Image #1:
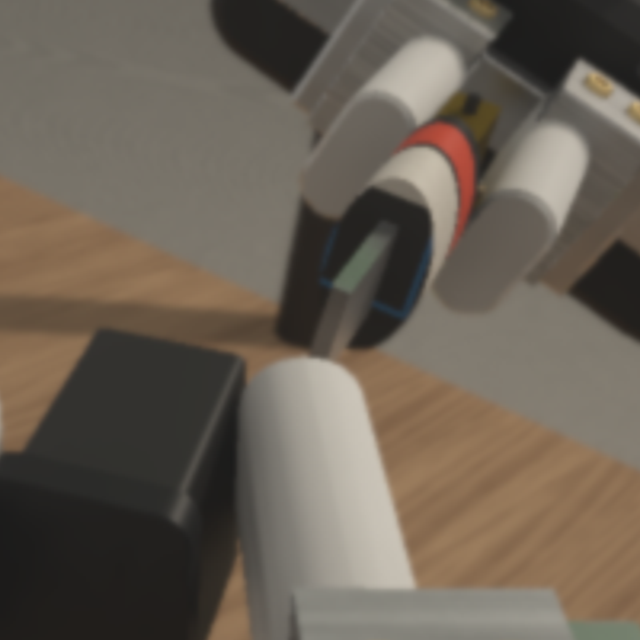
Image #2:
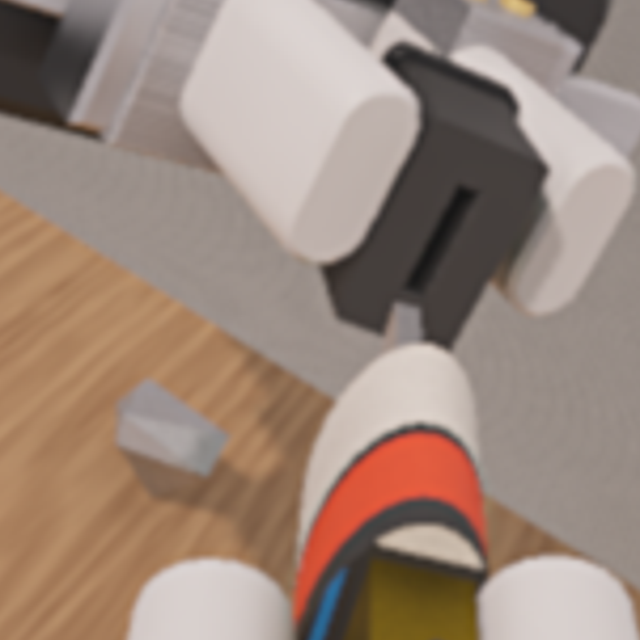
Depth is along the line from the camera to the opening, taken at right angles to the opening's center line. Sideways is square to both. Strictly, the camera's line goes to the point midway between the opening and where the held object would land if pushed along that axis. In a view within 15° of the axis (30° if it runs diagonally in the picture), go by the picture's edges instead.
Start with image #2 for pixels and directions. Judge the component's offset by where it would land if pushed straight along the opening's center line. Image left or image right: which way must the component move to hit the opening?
Image right
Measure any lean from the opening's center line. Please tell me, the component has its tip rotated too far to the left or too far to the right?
Too far to the right.
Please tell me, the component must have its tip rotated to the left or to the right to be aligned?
To the left.
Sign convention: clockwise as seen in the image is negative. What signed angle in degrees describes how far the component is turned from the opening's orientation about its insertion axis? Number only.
11
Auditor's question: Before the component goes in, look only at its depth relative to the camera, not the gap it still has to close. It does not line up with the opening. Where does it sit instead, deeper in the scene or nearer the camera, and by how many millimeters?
Nearer the camera, 4.9 mm
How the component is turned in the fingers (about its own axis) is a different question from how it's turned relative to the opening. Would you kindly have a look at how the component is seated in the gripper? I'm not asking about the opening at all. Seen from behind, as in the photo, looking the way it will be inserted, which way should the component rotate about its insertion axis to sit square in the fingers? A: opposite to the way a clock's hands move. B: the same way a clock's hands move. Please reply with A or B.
A
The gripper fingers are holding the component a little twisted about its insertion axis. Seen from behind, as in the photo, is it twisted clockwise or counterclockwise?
Clockwise
